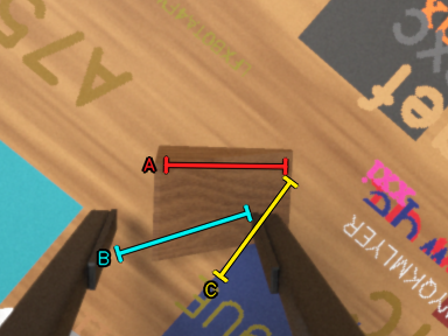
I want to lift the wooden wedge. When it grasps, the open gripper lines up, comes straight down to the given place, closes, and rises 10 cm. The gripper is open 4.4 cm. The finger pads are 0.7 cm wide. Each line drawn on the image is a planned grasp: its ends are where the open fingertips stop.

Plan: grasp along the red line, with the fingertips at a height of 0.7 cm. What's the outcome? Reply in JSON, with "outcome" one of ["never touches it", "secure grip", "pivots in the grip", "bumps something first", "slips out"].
{"outcome": "bumps something first"}
